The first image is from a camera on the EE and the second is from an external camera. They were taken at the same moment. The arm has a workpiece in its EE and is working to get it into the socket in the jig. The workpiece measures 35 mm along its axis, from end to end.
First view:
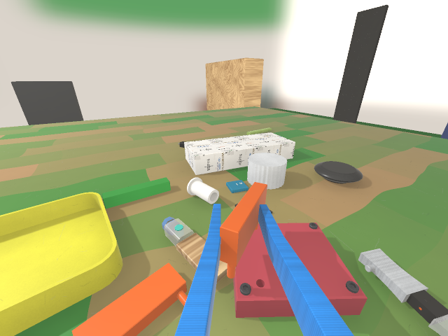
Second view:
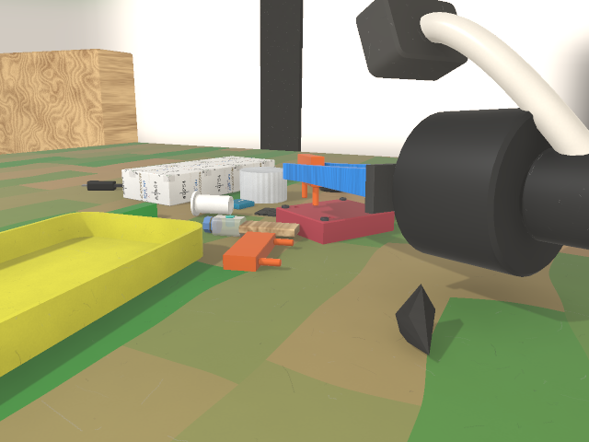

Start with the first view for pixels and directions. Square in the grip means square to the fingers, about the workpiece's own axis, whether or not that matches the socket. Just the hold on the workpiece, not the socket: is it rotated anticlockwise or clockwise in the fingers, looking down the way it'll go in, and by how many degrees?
Clockwise, 26°

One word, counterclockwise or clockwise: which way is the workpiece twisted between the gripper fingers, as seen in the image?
clockwise

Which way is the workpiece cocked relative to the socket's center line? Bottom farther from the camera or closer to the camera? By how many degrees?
closer, 4 degrees

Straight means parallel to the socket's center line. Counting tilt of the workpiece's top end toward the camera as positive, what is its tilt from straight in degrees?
-4°

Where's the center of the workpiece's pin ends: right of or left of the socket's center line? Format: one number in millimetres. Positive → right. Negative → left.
-7

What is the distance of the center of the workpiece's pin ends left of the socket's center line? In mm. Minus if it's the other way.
+7

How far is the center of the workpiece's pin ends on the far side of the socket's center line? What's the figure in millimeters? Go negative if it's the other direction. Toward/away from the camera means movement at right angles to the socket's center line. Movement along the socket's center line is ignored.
-7

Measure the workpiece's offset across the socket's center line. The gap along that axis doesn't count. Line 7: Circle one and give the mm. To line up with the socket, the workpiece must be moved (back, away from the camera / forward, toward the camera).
Back, away from the camera, 7 mm

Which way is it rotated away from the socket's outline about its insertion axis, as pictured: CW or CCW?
CW

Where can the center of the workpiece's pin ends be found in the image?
(244, 248)

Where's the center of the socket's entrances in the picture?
(254, 252)

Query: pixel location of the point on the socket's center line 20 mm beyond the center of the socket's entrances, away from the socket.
(256, 230)

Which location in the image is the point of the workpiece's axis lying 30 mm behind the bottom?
(247, 208)

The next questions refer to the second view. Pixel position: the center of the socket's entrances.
(313, 212)

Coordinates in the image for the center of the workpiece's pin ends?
(309, 201)

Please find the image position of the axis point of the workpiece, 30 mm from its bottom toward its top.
(310, 161)

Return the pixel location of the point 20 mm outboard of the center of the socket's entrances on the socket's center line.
(313, 186)

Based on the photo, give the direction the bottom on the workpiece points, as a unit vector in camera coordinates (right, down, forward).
[0.00, 0.98, 0.17]

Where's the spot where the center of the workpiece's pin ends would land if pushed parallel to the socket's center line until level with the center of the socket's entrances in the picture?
(309, 214)

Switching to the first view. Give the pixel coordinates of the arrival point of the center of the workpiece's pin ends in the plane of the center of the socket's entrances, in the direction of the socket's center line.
(243, 259)
